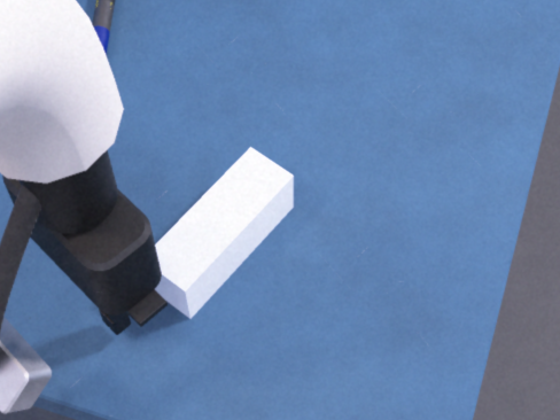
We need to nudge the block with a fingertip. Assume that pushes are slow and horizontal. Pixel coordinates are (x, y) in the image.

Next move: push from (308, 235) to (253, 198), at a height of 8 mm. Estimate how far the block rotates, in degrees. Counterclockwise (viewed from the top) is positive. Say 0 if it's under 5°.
25
